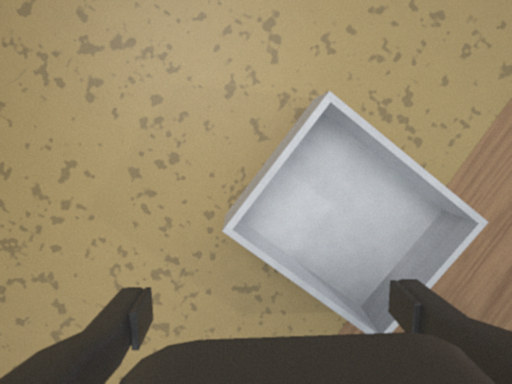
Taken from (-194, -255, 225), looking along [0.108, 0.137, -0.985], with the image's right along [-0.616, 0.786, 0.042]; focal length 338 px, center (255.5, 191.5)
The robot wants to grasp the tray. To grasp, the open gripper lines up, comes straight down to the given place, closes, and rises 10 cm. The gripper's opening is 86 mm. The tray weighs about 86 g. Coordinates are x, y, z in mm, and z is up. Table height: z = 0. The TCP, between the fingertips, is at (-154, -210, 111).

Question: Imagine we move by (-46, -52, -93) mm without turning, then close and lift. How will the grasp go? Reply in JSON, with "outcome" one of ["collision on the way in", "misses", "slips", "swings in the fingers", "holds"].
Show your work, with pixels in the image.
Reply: Open fingertips: (165, 119) and (309, 118)
Their height above the table: 17 mm
Way in: a finger hits the tray at (317, 118).
Answer: {"outcome": "collision on the way in"}

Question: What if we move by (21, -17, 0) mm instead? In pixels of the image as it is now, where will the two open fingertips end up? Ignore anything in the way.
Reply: (80, 320) and (318, 312)

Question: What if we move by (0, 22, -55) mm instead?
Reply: (214, 275) and (375, 270)
